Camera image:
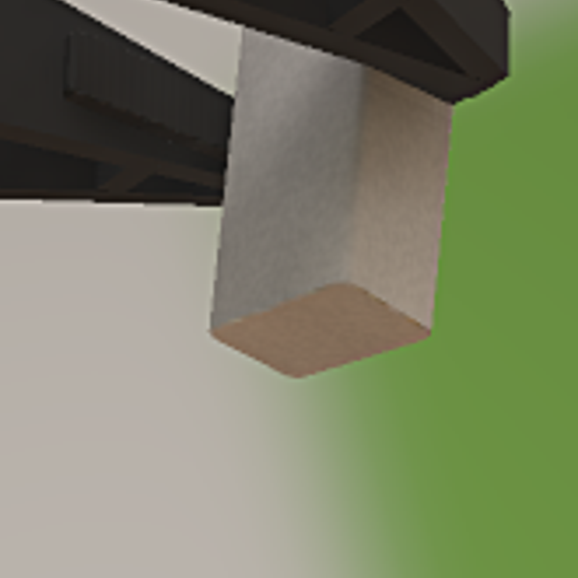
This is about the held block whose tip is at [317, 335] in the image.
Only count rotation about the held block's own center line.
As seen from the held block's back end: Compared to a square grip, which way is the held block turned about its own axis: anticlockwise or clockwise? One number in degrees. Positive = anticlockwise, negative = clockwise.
6.5
